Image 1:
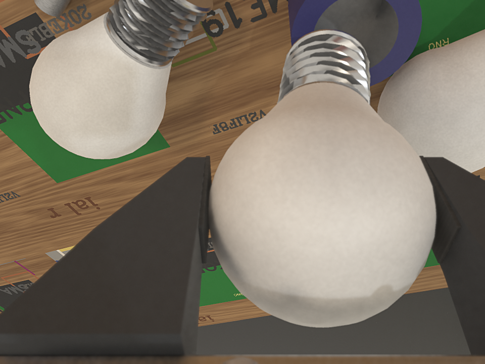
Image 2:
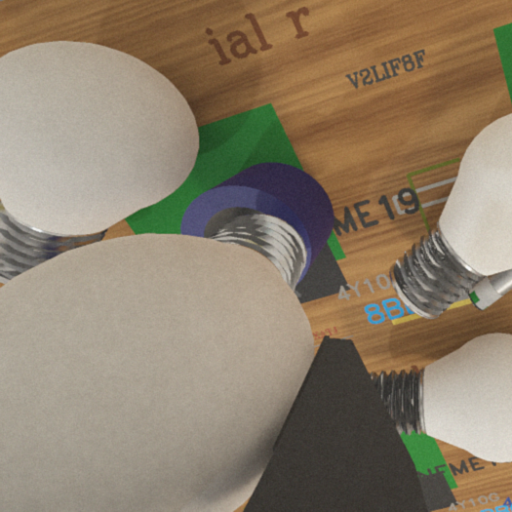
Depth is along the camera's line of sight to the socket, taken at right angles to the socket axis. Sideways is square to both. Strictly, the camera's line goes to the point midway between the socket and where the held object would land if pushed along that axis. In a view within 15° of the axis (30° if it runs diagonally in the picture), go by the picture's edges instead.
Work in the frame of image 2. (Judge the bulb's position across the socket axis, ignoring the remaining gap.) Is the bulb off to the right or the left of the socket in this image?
The right
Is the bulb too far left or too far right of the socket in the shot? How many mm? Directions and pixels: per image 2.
Right, 4.8 mm
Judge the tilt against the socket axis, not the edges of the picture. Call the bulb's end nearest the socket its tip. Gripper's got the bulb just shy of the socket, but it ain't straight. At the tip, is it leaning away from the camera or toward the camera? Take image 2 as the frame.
Away
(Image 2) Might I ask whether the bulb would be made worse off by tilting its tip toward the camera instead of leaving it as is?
No
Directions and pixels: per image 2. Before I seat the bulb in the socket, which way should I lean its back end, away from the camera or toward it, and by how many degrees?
Away from the camera, by 9 degrees.
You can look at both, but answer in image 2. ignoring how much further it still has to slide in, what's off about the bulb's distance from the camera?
it's too close
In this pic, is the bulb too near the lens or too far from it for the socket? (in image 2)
Too near
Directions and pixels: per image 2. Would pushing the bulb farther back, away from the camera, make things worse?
No
